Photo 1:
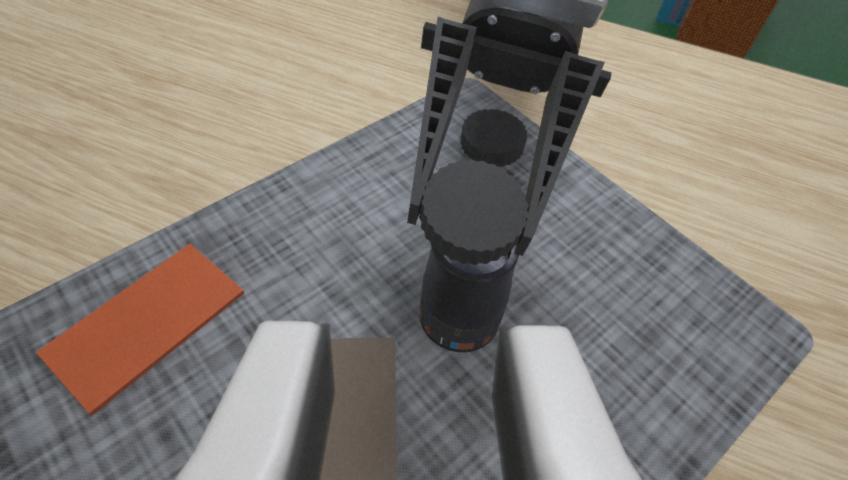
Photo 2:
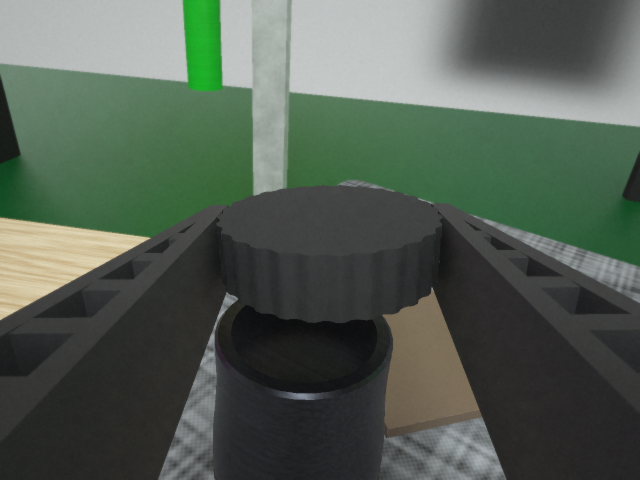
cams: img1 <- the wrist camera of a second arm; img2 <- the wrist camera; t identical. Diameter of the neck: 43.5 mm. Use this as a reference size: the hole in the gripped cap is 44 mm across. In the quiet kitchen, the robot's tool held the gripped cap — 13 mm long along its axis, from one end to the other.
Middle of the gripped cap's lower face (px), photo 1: (470, 218)
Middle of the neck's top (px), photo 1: (475, 243)
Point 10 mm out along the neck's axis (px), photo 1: (478, 231)
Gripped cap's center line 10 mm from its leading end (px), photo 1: (474, 207)
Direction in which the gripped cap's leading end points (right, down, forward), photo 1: [-0.10, 0.48, 0.87]
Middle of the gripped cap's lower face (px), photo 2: (329, 267)
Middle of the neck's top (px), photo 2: (305, 328)
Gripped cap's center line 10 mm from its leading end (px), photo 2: (329, 226)
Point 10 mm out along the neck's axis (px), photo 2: (306, 295)
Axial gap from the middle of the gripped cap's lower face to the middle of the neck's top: 17.8 mm
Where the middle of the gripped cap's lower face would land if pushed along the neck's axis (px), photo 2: (324, 329)
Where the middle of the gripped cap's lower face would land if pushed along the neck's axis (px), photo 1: (466, 241)
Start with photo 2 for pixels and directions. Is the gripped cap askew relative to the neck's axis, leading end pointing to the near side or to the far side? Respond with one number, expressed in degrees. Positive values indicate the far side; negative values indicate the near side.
-7
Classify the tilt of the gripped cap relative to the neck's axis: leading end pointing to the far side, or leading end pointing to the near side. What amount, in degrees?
7 deg to the near side
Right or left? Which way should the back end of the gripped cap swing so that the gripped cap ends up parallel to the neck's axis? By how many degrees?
4 deg right
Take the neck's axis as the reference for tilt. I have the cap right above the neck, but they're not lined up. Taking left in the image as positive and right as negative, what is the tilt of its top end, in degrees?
4°
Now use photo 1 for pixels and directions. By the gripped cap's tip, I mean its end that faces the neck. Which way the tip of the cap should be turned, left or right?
It should be turned to the right.
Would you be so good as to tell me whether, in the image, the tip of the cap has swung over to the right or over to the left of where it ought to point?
It has swung 4° over to the left.
